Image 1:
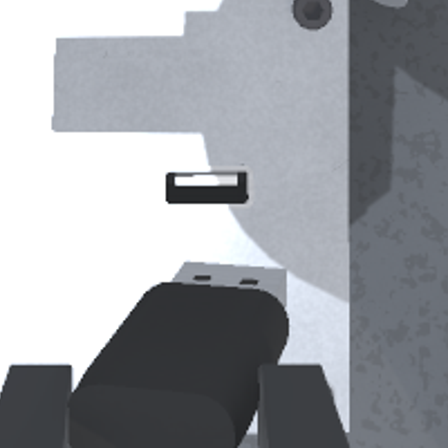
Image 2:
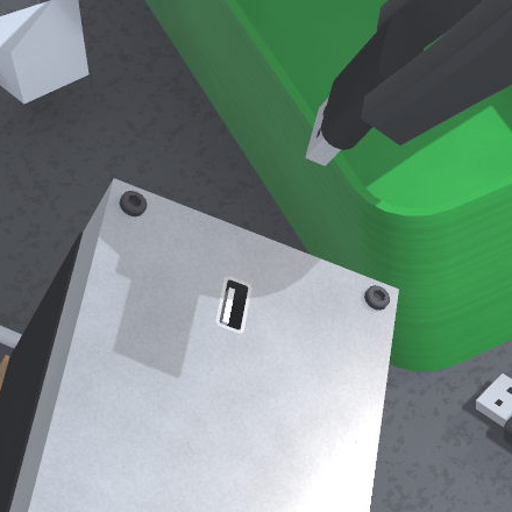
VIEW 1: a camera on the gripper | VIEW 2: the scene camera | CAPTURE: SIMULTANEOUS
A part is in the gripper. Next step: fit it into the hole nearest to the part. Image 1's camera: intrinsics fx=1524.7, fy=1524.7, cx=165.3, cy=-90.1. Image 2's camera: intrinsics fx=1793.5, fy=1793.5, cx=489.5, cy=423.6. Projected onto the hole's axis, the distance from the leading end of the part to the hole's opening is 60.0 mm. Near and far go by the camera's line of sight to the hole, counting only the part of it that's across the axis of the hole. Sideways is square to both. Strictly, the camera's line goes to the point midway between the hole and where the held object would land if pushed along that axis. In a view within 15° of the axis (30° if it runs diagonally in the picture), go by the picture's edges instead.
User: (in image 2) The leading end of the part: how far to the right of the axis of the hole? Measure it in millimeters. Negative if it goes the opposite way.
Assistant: -5.4
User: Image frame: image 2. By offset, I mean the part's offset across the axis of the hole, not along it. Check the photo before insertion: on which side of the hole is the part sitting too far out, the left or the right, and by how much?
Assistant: The left, 5.4 mm
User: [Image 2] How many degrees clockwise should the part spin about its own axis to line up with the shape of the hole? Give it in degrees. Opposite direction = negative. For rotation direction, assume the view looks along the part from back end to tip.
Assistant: -1
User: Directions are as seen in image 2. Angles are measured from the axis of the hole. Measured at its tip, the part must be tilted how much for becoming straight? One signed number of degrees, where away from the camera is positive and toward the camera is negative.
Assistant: -13°
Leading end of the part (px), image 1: [235, 283]
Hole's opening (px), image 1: [207, 187]
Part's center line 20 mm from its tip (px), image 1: [197, 346]
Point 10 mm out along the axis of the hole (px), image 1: [208, 205]
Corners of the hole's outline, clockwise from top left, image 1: [165, 171], [247, 170], [248, 203], [166, 204]
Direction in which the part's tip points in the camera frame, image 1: [0.23, -0.08, 0.97]
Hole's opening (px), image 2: [233, 304]
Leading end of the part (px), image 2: [321, 137]
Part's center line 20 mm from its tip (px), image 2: [359, 96]
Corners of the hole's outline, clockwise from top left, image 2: [227, 278], [248, 286], [240, 330], [218, 323]
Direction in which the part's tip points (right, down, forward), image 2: [-0.44, 0.25, 0.86]
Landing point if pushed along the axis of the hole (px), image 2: [214, 290]
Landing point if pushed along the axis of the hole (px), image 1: [217, 154]
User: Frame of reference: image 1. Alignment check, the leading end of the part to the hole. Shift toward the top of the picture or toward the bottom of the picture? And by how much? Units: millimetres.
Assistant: Down, 5.1 mm
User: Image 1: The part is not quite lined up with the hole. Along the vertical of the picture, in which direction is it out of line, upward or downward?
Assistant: Upward
